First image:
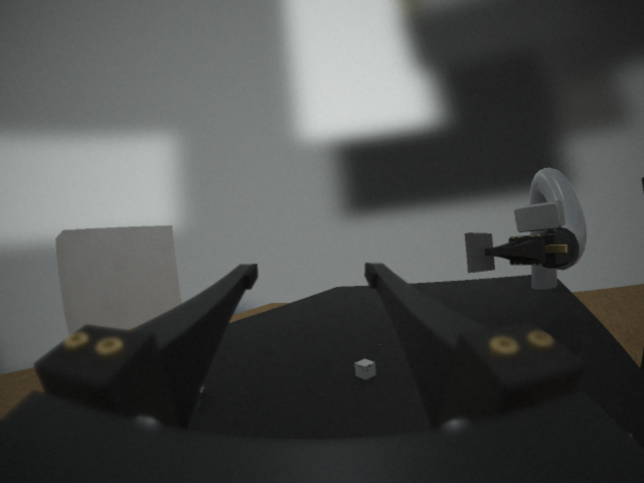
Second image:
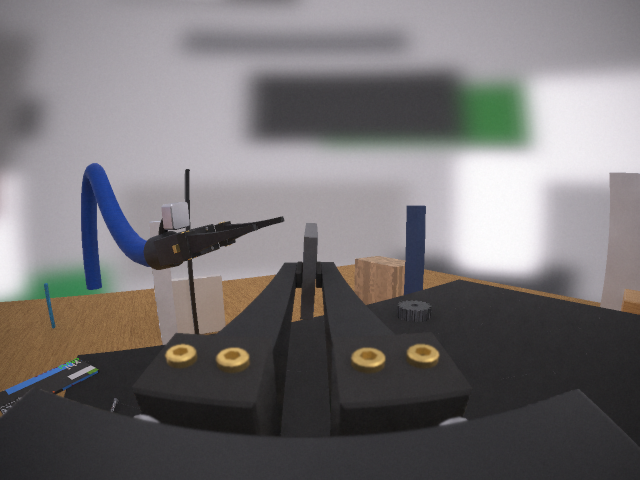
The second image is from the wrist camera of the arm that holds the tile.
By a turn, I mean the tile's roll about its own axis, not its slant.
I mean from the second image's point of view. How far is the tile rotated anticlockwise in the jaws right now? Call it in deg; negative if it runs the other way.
-4
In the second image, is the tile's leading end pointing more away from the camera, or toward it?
away
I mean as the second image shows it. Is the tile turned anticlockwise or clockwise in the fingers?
clockwise
